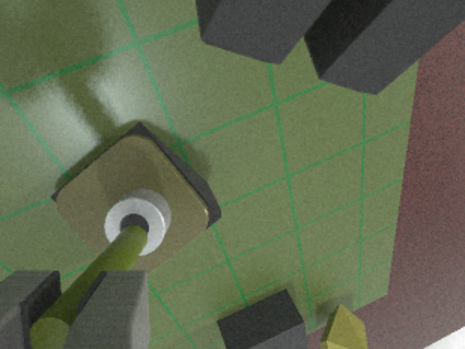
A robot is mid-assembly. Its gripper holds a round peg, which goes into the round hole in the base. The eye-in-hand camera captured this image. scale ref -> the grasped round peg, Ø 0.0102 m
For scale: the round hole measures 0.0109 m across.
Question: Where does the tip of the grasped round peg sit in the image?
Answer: (134, 238)
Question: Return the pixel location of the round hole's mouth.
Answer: (134, 227)
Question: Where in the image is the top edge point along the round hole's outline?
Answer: (133, 213)
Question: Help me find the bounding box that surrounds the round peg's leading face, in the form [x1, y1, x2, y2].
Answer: [120, 225, 147, 251]
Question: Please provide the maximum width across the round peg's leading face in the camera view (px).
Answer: 28
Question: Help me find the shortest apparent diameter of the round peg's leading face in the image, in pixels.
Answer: 25
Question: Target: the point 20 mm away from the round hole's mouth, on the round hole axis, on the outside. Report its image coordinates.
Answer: (117, 250)
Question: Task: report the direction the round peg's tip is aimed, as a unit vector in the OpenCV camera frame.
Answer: [0.06, -0.17, 0.98]
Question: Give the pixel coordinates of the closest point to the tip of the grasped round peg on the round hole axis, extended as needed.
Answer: (133, 228)
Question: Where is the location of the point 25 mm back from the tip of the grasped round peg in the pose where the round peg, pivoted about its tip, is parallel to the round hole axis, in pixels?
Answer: (112, 270)
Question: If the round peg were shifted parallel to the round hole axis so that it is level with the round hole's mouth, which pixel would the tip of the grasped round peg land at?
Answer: (134, 237)
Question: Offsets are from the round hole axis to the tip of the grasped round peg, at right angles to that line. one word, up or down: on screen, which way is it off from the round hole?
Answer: down
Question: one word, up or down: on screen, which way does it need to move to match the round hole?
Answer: up
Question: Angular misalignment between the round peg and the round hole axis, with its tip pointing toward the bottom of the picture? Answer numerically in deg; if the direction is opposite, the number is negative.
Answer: 0
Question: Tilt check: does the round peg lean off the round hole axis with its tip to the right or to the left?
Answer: right
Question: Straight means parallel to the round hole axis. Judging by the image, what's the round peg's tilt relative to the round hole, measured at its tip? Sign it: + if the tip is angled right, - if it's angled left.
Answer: 3°
